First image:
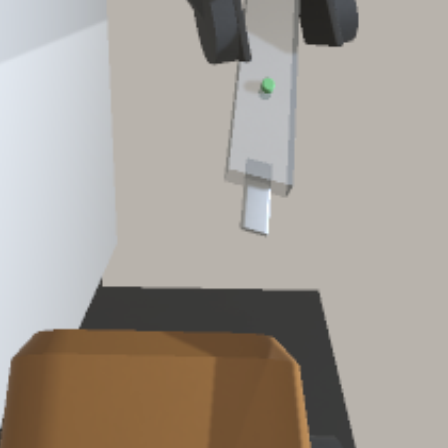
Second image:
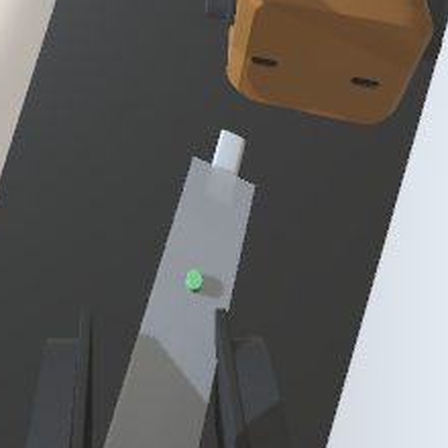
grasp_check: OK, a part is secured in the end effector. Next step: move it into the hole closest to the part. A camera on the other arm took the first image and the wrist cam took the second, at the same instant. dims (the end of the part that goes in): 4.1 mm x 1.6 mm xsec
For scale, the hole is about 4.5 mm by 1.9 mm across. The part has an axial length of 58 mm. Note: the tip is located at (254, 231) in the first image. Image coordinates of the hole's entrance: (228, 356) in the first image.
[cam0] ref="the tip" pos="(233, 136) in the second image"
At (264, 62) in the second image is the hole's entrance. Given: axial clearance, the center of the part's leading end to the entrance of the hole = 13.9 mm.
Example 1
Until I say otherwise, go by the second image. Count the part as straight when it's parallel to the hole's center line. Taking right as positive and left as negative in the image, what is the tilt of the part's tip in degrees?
12°

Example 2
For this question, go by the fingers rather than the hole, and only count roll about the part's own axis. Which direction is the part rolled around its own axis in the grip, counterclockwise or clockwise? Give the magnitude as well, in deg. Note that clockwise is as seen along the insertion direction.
Can't tell exactly from this view: probably between 9 degrees clockwise and 27 degrees counterclockwise. A closer look or another angle would help.
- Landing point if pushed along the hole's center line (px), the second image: (237, 56)
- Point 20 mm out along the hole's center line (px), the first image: (216, 185)
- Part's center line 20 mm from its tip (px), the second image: (195, 280)

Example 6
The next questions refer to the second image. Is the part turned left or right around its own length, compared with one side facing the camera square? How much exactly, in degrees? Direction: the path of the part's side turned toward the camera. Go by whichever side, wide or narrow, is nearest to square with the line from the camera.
Hard to tell from this view: somewhere between 8 degrees left and 28 degrees right. A closer look or another angle would help.
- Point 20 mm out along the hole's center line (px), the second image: (264, 185)

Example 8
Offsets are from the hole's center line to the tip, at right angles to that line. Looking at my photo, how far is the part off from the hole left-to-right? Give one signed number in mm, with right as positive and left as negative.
-5.1 mm

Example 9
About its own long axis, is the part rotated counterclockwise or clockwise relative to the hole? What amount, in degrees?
Can't tell exactly from this view: somewhere between 20 degrees clockwise and 17 degrees counterclockwise. I'd look again from closer, or from another side.
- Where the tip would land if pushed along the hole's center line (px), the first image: (267, 357)
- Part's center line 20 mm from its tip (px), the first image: (264, 99)
